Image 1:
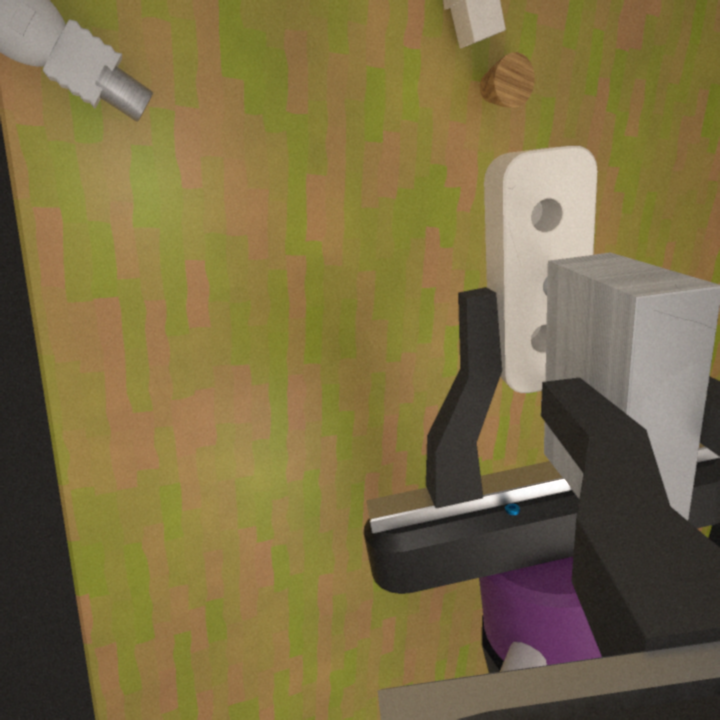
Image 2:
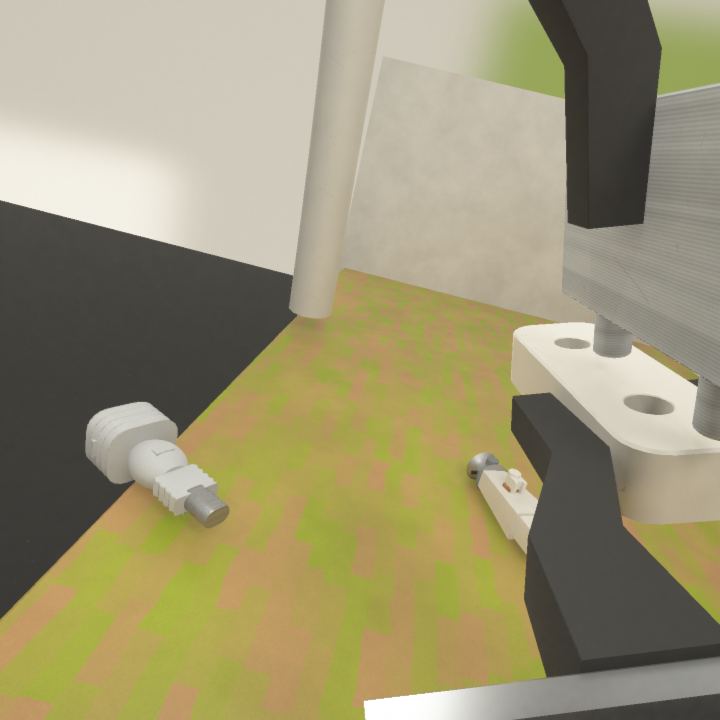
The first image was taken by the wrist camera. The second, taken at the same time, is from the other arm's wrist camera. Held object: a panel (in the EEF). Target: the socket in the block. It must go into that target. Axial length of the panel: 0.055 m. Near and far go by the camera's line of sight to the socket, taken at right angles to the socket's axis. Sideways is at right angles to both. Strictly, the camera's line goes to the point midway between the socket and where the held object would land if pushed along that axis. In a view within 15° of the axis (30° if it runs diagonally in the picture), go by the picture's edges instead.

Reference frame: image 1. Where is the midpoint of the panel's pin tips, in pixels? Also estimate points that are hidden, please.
(554,344)
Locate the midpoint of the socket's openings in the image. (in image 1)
(546,279)
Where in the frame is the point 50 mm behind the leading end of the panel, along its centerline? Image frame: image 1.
(651,418)
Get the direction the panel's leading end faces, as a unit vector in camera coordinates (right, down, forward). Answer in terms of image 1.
[-0.07, -0.35, 0.93]
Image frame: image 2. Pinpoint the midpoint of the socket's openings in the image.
(605,368)
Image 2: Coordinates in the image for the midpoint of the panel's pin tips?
(656,385)
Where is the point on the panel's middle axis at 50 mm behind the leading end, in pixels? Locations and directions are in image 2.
(688,123)
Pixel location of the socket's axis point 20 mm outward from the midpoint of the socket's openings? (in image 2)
(615,290)
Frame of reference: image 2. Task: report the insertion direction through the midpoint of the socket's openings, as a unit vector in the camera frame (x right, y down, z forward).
[0.06, 0.93, 0.37]
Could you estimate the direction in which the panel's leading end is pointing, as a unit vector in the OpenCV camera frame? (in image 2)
[0.11, 0.92, 0.37]
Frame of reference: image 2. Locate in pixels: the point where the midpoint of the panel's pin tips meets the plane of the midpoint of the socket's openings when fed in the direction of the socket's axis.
(653,404)
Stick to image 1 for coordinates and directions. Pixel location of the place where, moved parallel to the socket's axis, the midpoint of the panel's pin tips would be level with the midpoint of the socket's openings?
(547,340)
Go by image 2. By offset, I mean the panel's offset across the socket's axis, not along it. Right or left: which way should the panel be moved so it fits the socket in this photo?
left
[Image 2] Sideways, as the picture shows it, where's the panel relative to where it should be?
Too far right
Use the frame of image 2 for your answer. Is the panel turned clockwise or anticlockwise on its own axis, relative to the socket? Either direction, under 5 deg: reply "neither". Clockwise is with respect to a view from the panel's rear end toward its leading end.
neither
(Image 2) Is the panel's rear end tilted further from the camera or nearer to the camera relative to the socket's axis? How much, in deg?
Nearer, 1 deg
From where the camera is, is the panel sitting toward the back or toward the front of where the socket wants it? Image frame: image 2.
front
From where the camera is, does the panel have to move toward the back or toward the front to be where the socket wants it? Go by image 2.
back
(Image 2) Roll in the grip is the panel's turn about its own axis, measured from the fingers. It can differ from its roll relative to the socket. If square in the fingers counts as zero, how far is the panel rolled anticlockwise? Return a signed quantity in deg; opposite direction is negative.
1
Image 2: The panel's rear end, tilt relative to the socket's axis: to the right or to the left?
Left
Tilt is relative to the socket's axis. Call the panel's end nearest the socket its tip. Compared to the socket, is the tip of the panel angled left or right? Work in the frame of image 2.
Right.
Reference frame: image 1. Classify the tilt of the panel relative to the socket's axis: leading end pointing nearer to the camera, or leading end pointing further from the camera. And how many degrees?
Further, 2 deg
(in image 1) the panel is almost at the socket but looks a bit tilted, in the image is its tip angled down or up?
its tip is angled up.
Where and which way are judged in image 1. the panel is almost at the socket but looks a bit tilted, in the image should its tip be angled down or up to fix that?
its tip should be angled down.
